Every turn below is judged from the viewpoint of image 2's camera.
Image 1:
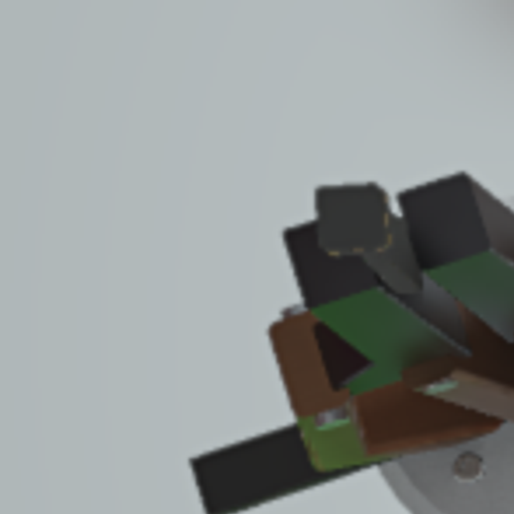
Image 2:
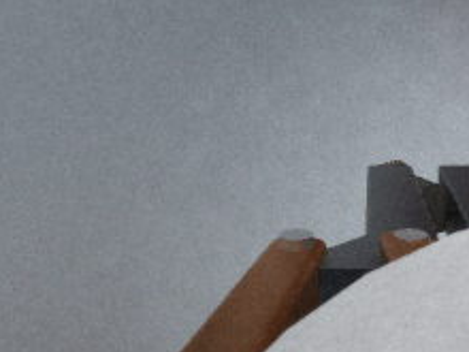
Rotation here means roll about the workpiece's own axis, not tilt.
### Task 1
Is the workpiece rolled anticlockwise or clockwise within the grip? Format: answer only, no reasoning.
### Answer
anticlockwise
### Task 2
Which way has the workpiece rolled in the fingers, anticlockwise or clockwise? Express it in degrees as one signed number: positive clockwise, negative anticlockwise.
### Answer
-13.9
